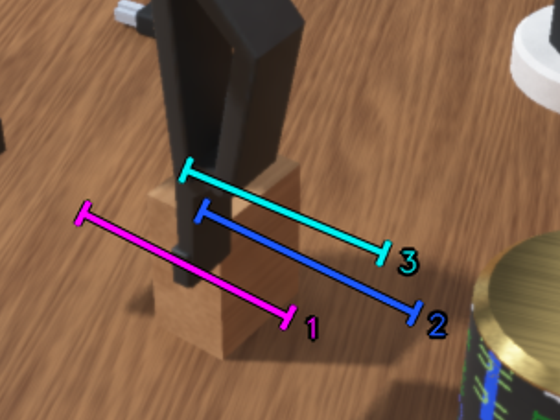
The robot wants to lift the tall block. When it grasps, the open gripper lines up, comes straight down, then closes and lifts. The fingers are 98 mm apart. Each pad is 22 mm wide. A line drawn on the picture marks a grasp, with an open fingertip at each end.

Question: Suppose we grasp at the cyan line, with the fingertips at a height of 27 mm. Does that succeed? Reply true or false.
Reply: false
